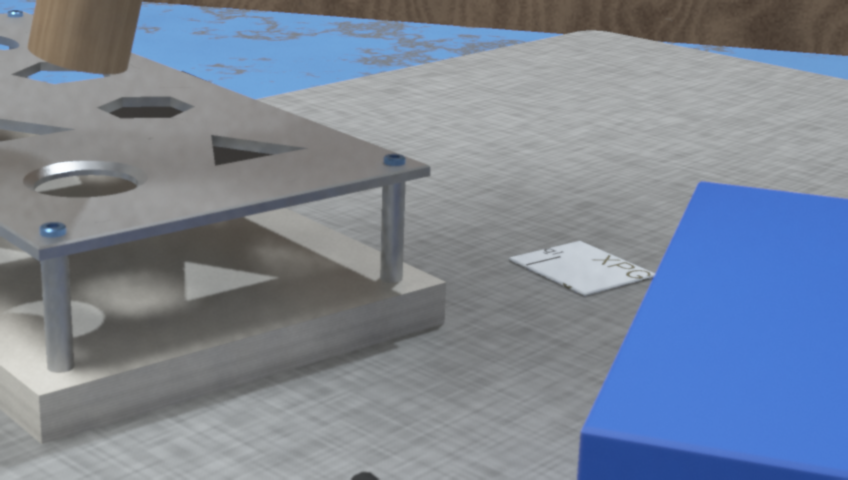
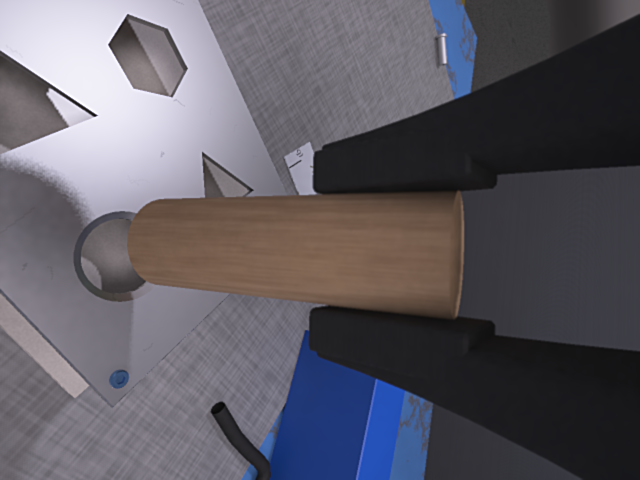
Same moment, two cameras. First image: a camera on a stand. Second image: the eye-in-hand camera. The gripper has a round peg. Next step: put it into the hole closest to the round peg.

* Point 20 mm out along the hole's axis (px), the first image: [81, 81]
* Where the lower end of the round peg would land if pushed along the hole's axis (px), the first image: [83, 172]
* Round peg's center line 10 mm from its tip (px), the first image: [87, 8]
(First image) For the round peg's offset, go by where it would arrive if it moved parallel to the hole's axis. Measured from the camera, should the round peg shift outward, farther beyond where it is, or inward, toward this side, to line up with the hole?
Inward
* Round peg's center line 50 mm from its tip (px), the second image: [375, 251]
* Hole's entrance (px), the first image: [85, 178]
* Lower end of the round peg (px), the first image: [78, 56]
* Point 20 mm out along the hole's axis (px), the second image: [161, 258]
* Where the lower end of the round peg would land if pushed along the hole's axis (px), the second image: [121, 241]
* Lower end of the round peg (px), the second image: [166, 242]
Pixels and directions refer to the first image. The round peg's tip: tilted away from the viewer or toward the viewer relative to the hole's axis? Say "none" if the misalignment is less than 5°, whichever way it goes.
none
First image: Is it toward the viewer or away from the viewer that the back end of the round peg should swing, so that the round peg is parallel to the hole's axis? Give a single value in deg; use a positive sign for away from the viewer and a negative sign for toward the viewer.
+4
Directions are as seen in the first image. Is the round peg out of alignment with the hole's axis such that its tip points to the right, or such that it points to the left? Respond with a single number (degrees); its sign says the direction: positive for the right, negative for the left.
-13
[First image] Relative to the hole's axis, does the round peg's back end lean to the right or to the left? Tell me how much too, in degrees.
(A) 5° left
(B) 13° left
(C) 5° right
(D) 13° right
D
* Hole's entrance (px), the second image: [125, 256]
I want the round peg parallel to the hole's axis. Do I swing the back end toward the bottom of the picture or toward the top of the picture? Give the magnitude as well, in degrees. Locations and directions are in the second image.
Up, 1°
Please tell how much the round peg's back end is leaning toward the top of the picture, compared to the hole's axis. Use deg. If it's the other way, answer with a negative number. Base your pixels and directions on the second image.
-1
